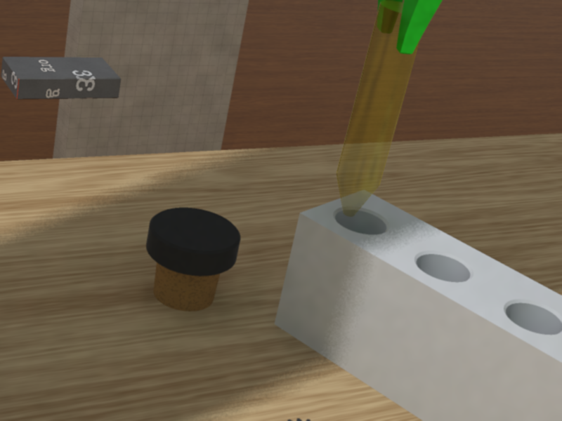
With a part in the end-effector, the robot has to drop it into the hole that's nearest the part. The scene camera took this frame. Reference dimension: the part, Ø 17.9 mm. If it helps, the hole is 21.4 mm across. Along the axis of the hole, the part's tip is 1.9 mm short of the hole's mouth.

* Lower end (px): [348, 214]
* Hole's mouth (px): [361, 220]
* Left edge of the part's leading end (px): [343, 212]
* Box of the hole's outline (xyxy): [335, 207, 387, 233]
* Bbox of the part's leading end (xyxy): [343, 211, 353, 216]
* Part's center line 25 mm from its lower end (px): [363, 157]
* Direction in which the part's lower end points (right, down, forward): [-0.21, 0.89, 0.40]
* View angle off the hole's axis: 64 degrees
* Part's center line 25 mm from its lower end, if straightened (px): [362, 158]
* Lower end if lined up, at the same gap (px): [362, 216]
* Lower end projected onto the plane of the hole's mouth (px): [347, 218]

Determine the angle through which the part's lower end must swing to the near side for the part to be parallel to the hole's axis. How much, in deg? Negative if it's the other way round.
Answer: -3

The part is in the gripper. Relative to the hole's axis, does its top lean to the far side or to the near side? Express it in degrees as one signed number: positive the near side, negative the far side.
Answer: -3

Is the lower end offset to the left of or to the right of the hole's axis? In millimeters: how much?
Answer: Left, 5.6 mm

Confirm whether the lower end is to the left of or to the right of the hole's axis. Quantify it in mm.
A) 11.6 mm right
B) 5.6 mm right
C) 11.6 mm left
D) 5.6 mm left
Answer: D

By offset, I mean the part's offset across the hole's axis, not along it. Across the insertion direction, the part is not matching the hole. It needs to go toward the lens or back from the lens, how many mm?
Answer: Back from the lens, 1.4 mm.
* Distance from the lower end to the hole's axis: 5.8 mm
